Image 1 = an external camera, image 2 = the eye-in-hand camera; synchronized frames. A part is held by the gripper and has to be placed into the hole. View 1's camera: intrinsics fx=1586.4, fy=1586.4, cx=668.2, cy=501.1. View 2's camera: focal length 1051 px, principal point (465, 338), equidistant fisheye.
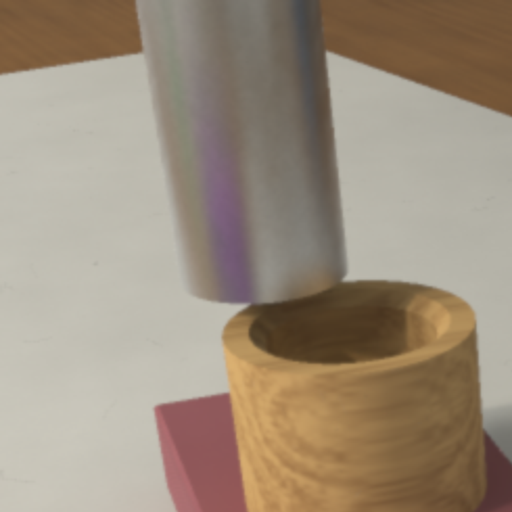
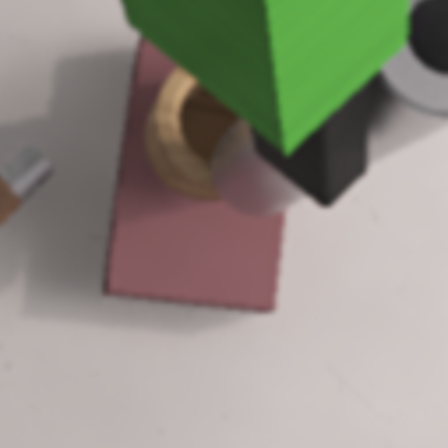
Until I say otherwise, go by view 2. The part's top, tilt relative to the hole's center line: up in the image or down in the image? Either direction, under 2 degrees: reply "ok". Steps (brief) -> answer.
Bottom at (258, 168)
50 mm back along its center line: (311, 129)
If it were straight, that would be at (312, 127)
The difference has a component of 2.2 px down in the image
At about 4.85 px/mm, that's 2.2 / 4.85 = 0.5 mm
Its top leans asin(0.5 / 50) = 1° that way, so its bottom points up in the image
Answer: ok

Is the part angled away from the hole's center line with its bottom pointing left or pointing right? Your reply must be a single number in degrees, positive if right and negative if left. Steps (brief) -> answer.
Bottom at (258, 168)
50 mm back along its center line: (311, 129)
If it were straight, that would be at (312, 127)
The difference has a component of 0.7 px left
At about 4.81 px/mm, that's 0.7 / 4.81 = 0.1 mm
Its top leans asin(0.1 / 50) = 0° that way
Answer: 0

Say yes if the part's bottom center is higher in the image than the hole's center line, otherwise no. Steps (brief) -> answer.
Bottom at (258, 168), hole at (227, 116)
Gap along the axis ≈ 4.5 mm
Pushed straight in, it lands at (254, 171)
Its miss has a component of 53.2 px down in the image
Scale that way ≈ 3.92 px/mm
Offset = 53.2 / 3.92 = 13.6 mm
Answer: No

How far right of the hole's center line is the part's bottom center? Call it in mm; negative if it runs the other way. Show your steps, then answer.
Bottom at (258, 168), hole at (227, 116)
Gap along the axis ≈ 4.5 mm
Pushed straight in, it lands at (254, 171)
Its miss has a component of 29.2 px right
Scale that way ≈ 3.91 px/mm
Offset = 29.2 / 3.91 = 7.5 mm
Answer: 7.5
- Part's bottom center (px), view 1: (265, 274)
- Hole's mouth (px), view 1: (350, 324)
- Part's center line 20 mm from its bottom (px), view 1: (247, 137)
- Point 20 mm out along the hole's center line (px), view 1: (335, 186)
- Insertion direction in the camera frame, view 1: [0.00, 0.88, 0.48]
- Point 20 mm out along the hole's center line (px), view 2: (243, 98)
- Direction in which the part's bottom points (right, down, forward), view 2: [-0.40, 0.00, 0.92]
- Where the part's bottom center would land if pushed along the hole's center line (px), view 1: (268, 303)
